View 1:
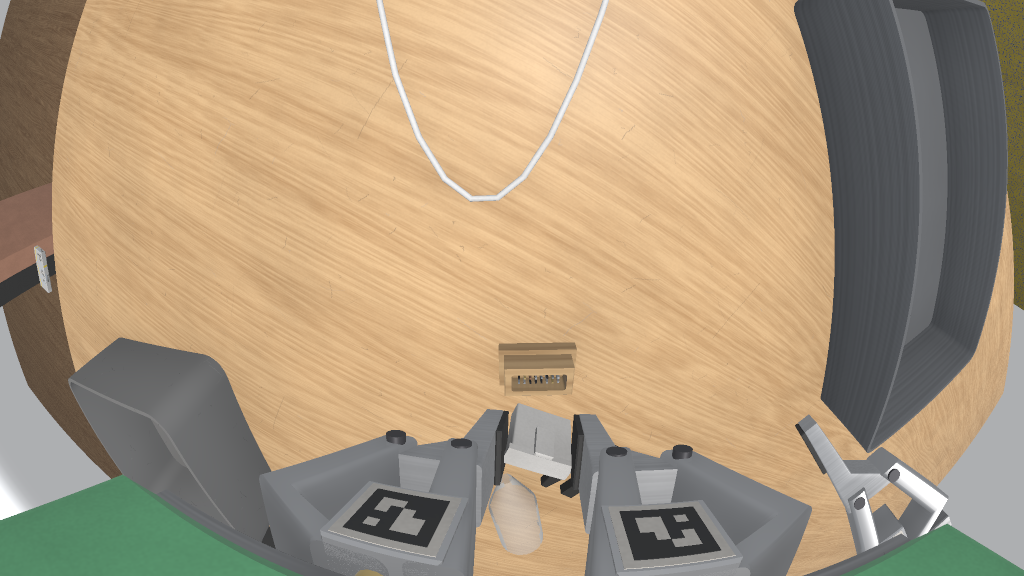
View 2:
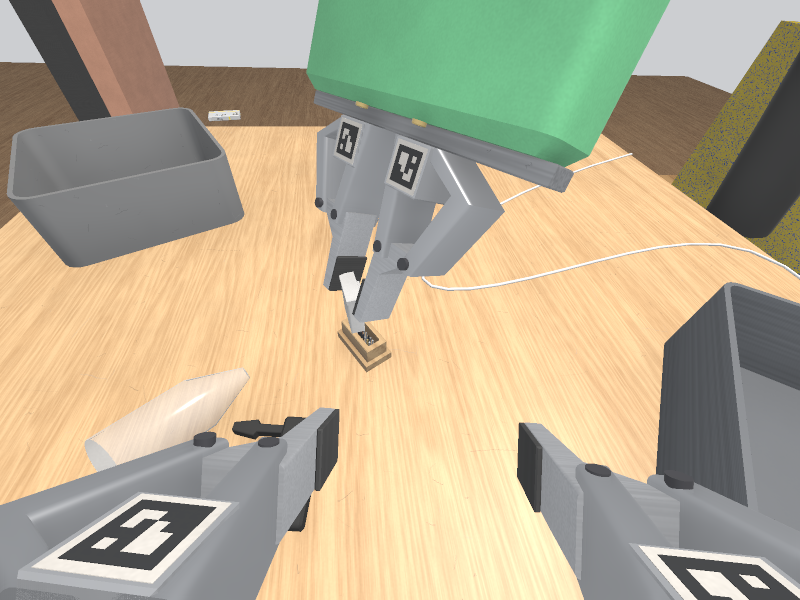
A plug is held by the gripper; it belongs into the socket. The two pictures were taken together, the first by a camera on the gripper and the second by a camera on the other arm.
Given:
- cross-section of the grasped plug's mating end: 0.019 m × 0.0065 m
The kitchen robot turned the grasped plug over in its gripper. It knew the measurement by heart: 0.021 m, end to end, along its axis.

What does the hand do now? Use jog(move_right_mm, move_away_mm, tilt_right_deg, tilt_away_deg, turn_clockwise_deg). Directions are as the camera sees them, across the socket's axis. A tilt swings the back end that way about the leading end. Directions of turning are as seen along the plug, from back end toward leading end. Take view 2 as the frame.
jog(4.1, 2.4, 3, -6, -21)

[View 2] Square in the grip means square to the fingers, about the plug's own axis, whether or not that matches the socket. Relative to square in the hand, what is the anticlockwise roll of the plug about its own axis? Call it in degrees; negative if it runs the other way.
-20.9
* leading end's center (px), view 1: (541, 417)
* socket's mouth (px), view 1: (539, 383)
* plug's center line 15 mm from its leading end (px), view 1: (538, 450)
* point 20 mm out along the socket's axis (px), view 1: (543, 422)
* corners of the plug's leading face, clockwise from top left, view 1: (518, 402), (571, 419), (562, 432), (510, 415)
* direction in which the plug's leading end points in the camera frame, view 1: [0.11, -0.39, 0.92]
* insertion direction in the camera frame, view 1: [-0.01, -0.39, 0.92]
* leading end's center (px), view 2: (354, 318)
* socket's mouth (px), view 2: (363, 330)
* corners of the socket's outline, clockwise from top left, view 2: (347, 321), (358, 316), (379, 339), (368, 346)
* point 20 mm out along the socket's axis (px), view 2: (362, 304)
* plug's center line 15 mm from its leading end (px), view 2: (351, 295)
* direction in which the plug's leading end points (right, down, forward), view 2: [0.02, 0.76, 0.65]
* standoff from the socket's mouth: 12.8 mm
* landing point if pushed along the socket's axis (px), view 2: (355, 334)
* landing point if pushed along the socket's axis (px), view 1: (538, 393)
